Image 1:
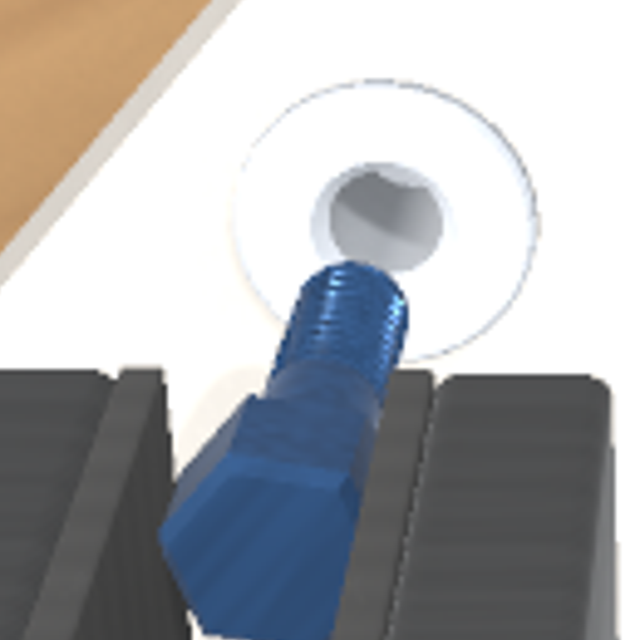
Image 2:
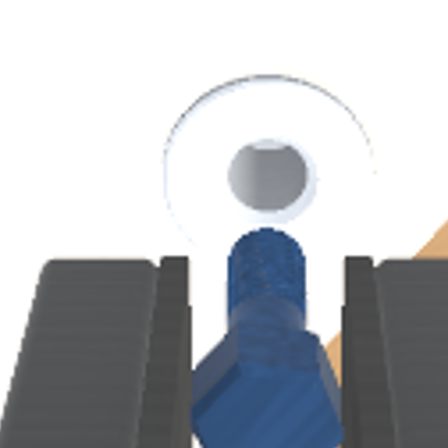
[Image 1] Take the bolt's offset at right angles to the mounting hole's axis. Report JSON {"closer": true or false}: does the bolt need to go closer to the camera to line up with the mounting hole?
{"closer": false}
